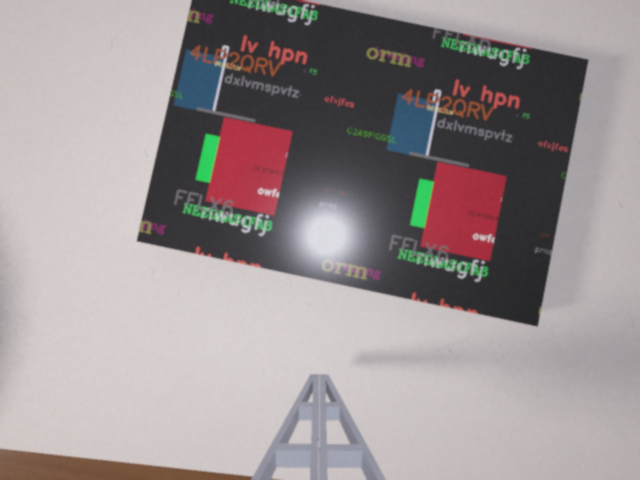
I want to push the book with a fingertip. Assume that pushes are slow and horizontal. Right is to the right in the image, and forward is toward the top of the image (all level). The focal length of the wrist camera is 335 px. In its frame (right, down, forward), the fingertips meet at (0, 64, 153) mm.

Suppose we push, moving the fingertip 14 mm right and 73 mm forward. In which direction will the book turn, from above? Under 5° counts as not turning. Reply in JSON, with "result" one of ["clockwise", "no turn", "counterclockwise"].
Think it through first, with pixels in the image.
The push goes from (319, 379) to (350, 219).
In the image, it goes mostly up.
The center of mass is at (361, 156).
The push's line passes through the center of mass.
Pushing up, through the center of mass, slides it with almost no turn.
Answer: {"result": "no turn"}
